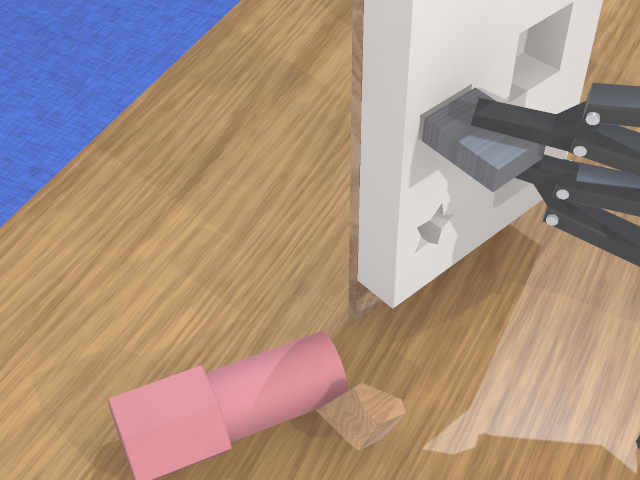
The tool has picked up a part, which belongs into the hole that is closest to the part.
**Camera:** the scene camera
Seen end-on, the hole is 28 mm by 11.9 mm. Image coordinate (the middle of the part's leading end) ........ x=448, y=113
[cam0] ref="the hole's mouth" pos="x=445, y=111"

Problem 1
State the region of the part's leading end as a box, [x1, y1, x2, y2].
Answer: [421, 87, 475, 140]
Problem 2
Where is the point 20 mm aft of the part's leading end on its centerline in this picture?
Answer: x=488, y=141
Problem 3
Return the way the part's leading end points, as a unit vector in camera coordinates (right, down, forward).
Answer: [-0.66, -0.57, 0.49]
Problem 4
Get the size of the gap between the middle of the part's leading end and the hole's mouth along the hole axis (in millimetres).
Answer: 1.6 mm
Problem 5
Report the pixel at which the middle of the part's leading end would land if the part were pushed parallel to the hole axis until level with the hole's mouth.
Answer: x=445, y=111
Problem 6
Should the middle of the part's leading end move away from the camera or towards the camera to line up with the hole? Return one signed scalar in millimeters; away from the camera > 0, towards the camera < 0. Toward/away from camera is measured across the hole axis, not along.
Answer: 0.0
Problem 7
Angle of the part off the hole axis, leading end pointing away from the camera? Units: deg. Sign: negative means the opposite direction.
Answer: -2.0
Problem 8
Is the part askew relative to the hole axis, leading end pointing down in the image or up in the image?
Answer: Up
